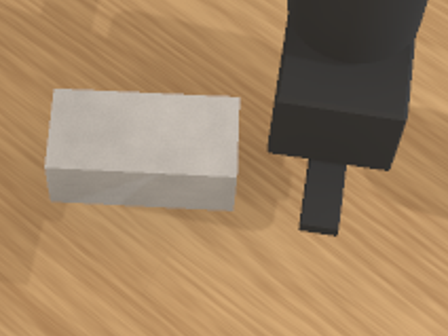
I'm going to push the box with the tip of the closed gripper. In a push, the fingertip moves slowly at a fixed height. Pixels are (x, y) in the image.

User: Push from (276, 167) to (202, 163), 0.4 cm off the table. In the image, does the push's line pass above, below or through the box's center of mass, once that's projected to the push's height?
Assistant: Through it

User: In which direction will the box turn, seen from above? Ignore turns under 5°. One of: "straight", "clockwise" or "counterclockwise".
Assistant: straight
